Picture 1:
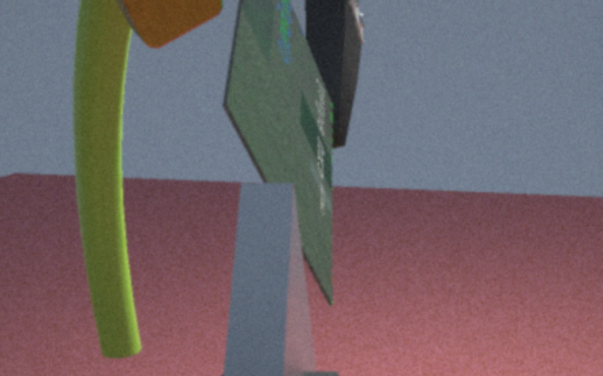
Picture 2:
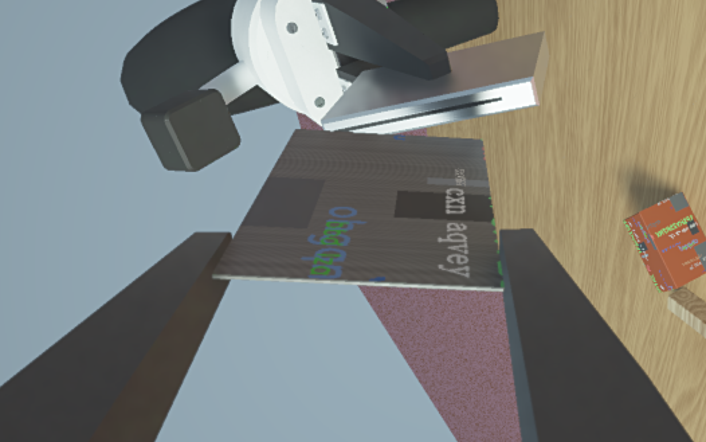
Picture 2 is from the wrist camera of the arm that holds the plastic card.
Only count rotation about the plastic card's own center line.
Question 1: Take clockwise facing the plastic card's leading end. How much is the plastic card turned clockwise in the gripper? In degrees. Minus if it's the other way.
-4
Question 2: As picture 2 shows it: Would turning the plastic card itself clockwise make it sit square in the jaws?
No
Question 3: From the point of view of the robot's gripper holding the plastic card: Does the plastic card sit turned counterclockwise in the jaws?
No
